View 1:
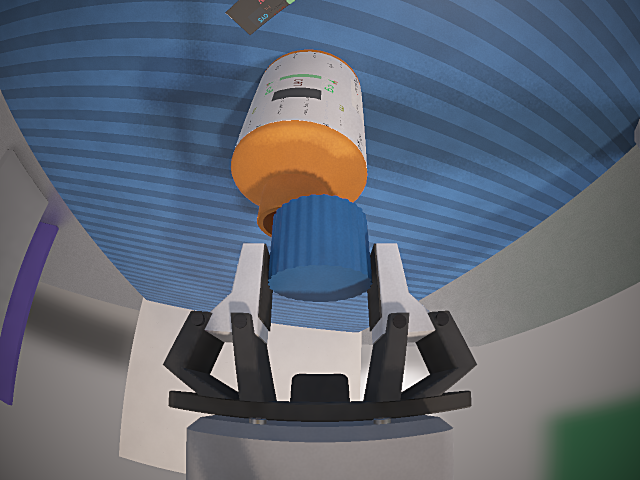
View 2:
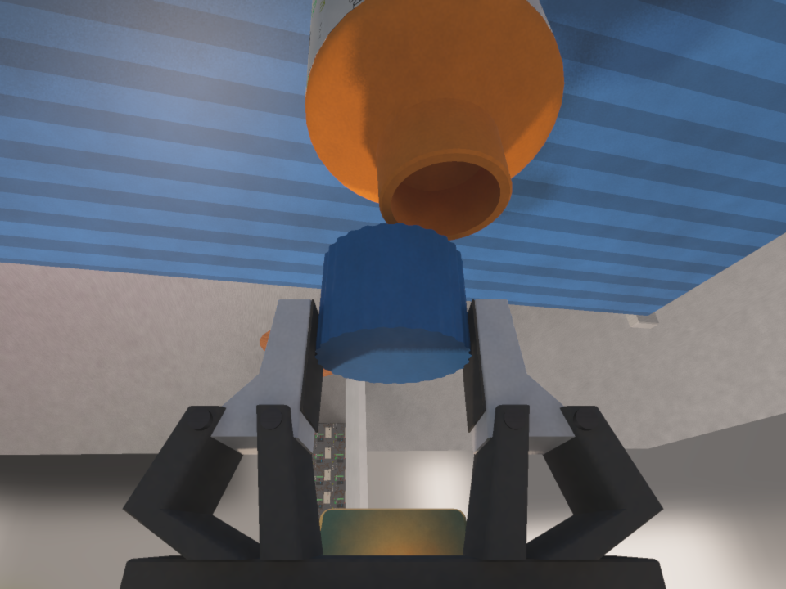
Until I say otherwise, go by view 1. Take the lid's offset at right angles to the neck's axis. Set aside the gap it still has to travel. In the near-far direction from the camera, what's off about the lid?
It's too near the camera.

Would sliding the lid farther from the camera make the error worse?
No

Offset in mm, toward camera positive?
18.3 mm

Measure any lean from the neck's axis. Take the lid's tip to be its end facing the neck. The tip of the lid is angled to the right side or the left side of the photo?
It is angled to the left side.

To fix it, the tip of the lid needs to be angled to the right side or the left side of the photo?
It needs to be angled to the right side.

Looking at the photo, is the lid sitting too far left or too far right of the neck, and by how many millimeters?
Too far right, 12.6 mm

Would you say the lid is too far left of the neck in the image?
No

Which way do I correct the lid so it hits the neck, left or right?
left
